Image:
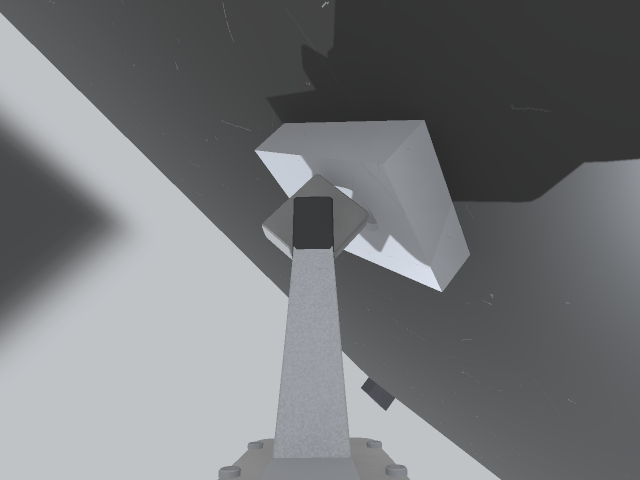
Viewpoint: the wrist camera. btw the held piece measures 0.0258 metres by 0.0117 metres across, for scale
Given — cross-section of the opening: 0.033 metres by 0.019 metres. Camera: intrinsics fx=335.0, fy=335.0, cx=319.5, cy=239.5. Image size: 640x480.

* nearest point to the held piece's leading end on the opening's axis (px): [336, 209]
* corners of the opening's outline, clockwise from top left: [306, 182], [358, 194], [378, 230], [326, 213]
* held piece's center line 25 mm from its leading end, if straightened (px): [296, 247]
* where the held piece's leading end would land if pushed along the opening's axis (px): [345, 195]
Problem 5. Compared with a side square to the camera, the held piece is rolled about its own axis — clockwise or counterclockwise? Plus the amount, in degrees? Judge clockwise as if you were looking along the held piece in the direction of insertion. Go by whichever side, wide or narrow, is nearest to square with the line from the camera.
counterclockwise, 17.9°
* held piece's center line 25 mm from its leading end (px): [295, 245]
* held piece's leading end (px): [341, 199]
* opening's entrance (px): [340, 205]
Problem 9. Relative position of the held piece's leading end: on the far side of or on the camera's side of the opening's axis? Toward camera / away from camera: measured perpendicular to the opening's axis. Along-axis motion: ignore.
camera's side
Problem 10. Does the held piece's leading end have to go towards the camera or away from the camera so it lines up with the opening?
away
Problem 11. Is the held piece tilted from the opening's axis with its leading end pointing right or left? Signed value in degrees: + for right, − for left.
1.6
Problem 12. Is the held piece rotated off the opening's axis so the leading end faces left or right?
right
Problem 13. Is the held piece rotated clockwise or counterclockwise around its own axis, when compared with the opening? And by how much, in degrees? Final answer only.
clockwise, 37.7°
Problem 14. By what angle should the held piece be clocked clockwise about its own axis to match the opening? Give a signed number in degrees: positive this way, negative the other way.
-37.7
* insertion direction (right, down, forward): [0.65, -0.71, 0.26]
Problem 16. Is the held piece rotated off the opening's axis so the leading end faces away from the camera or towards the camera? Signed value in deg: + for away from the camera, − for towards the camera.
1.2
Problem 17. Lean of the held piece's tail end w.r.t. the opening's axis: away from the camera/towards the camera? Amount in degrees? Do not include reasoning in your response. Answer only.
towards, 1.2°
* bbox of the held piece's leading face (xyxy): [316, 172, 369, 225]
